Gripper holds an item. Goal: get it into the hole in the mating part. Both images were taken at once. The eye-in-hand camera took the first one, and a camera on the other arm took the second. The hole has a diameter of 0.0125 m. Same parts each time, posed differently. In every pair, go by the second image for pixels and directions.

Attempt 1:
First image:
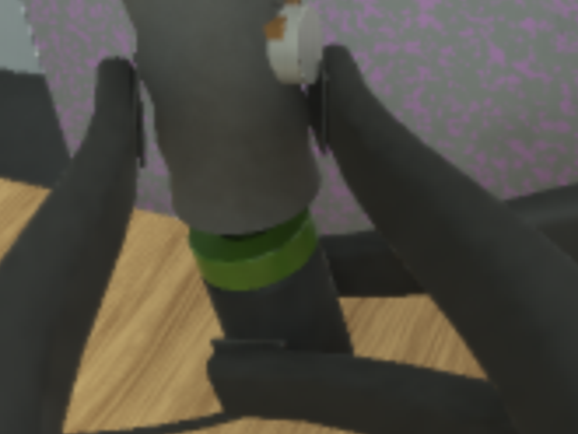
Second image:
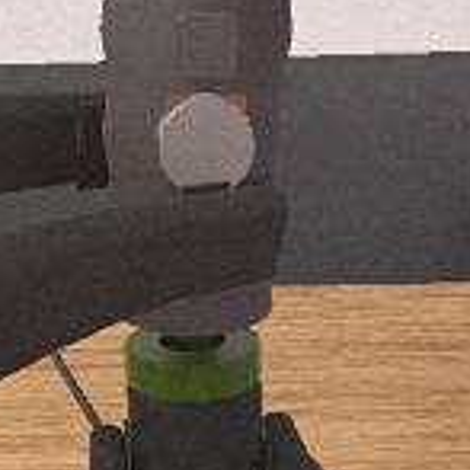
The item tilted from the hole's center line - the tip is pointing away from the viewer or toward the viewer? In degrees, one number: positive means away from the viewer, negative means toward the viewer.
5.2
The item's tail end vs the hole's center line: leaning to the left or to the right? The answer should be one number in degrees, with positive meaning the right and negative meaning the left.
3.2

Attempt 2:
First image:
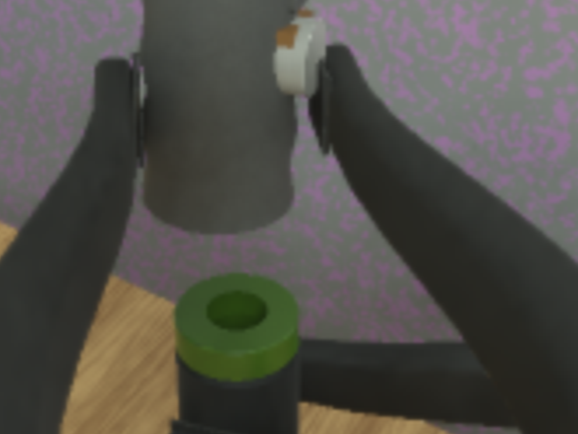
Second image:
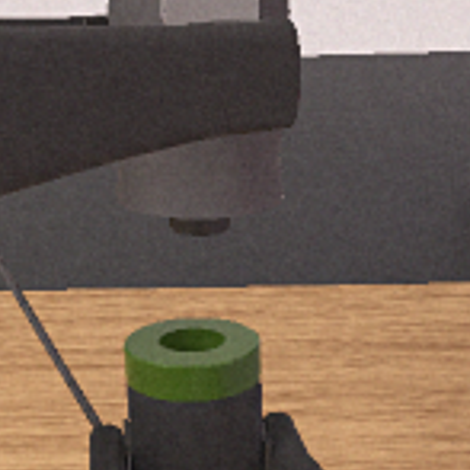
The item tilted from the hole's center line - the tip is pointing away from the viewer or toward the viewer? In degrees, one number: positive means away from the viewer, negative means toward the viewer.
1.9
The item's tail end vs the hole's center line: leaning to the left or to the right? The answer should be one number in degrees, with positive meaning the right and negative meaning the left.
1.3

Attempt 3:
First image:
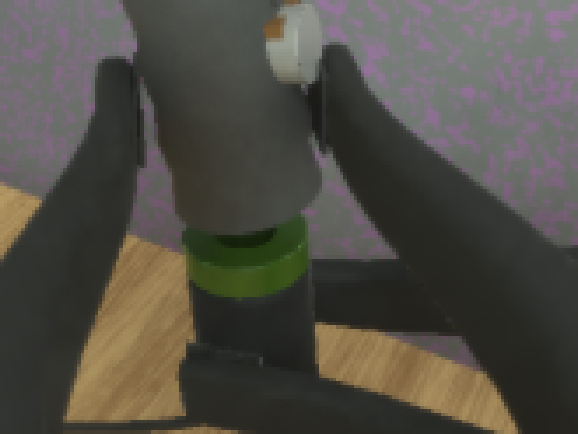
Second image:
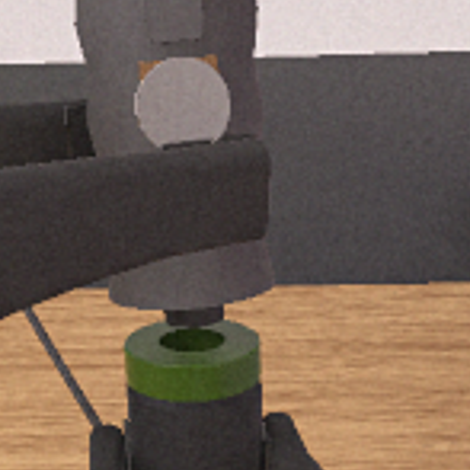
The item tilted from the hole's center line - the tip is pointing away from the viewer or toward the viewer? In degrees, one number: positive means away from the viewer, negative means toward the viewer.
-4.8
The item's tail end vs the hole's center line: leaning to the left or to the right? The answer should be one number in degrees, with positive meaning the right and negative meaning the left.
-3.3
